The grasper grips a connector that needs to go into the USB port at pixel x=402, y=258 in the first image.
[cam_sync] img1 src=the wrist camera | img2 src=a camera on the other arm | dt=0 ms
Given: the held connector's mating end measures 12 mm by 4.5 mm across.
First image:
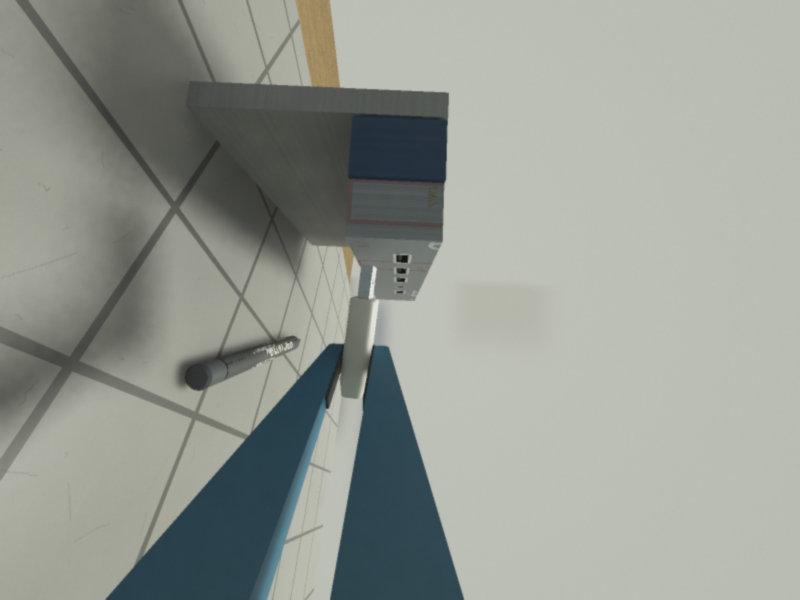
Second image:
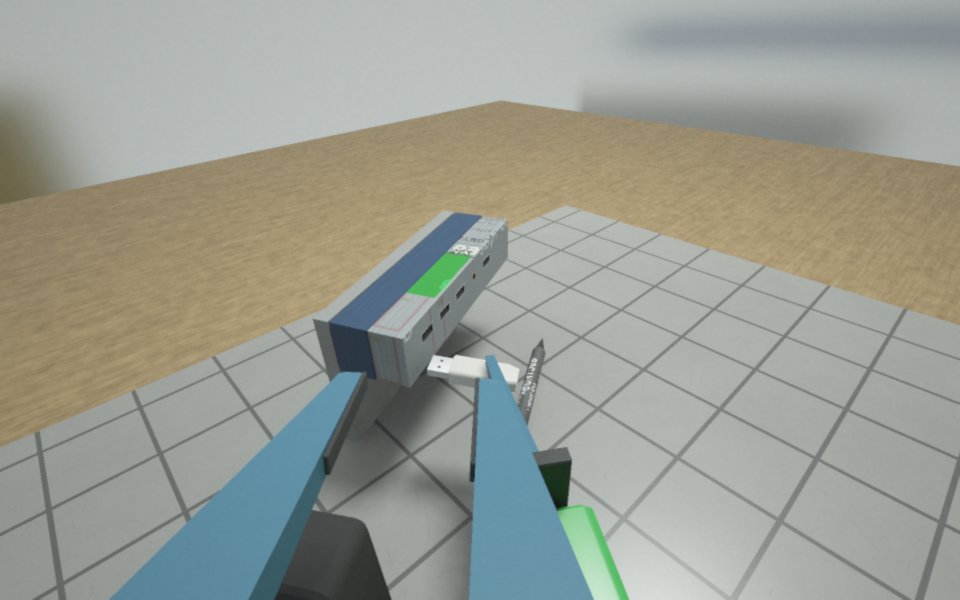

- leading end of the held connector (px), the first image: (369, 266)
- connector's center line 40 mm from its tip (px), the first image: (355, 372)
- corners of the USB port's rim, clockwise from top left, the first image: (396, 254), (408, 255), (407, 262), (396, 262)
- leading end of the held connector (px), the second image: (430, 365)
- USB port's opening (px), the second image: (427, 332)
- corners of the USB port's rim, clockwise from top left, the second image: (432, 322), (432, 330), (422, 342), (421, 335)
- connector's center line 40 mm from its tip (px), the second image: (503, 377)
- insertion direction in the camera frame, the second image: [-0.93, -0.17, 0.34]
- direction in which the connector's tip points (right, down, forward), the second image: [-0.98, -0.15, 0.15]
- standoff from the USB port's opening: 6 mm
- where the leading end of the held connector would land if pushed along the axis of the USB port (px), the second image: (419, 362)
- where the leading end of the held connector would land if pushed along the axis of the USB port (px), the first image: (370, 249)

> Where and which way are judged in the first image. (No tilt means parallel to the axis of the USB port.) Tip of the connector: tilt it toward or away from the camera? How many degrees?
Away, 10°

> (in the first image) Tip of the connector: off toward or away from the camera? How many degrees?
Toward, 10°

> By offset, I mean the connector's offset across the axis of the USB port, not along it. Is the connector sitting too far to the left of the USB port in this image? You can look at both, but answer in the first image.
Yes

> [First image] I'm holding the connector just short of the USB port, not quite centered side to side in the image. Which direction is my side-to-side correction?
Rightward.

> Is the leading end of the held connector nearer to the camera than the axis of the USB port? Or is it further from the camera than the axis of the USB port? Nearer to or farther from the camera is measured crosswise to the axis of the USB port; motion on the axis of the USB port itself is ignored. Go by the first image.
nearer

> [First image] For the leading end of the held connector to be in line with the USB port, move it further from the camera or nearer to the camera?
further

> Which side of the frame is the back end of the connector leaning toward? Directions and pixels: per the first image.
Left

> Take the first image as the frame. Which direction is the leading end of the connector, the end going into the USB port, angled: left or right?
right

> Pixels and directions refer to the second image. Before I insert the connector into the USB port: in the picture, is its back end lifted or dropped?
Lifted

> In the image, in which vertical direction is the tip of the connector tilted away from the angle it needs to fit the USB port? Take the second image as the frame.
Down
